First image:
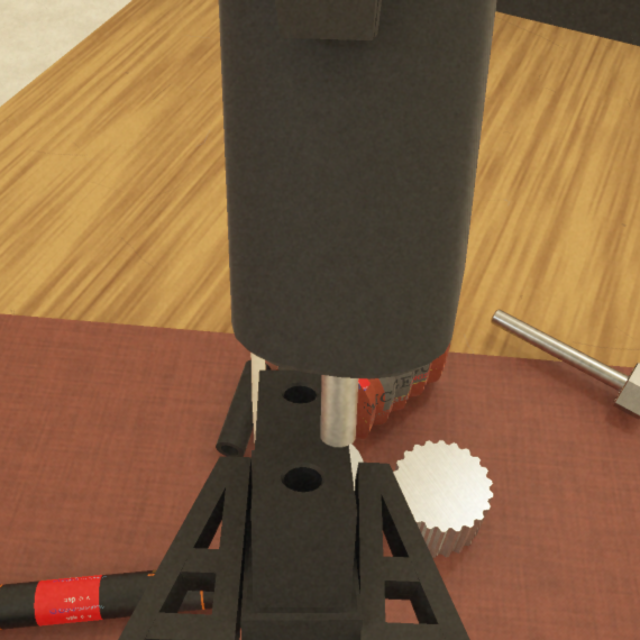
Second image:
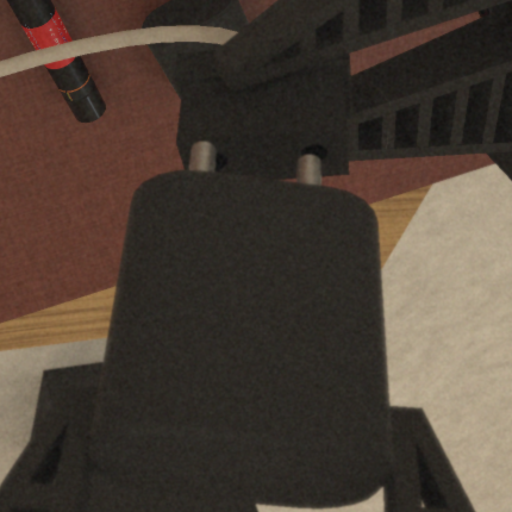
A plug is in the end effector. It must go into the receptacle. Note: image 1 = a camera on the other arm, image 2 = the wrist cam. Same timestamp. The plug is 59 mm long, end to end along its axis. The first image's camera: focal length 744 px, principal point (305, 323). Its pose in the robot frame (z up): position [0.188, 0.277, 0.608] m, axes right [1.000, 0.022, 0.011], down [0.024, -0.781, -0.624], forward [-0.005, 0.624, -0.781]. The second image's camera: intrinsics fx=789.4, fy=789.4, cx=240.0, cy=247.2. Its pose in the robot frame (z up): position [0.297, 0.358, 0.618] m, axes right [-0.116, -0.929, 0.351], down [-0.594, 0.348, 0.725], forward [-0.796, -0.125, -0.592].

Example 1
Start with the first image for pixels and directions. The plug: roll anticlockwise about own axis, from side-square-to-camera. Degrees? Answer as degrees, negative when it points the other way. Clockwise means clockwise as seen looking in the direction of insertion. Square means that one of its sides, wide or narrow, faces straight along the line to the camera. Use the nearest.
-10

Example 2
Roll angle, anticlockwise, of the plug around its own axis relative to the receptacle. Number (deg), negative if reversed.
-16

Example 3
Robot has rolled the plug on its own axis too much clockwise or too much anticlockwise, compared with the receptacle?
clockwise

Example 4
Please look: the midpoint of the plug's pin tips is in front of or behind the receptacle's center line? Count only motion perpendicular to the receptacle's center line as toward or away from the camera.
Behind

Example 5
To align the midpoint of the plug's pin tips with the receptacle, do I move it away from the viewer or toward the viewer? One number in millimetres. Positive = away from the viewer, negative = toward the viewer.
-0.8

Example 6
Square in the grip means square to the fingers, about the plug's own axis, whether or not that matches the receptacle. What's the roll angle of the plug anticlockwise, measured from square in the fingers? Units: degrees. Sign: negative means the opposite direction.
-5

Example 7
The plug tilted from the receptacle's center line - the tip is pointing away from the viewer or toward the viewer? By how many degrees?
Toward, 1 degree
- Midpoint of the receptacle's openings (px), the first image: (301, 431)
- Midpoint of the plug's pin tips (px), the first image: (353, 398)
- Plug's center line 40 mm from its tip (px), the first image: (367, 91)
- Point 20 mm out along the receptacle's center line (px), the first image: (304, 301)
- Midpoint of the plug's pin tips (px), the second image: (256, 154)
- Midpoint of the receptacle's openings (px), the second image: (264, 158)
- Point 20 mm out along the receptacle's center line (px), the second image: (261, 243)
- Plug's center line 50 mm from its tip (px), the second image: (242, 414)
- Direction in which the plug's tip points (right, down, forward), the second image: [0.05, -0.81, 0.59]
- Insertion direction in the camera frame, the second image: [0.04, -0.80, 0.59]
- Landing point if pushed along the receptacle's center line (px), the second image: (257, 133)
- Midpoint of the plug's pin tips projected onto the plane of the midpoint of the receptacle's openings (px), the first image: (351, 430)

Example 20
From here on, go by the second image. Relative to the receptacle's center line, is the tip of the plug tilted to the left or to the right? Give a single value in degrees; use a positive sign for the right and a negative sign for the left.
+1
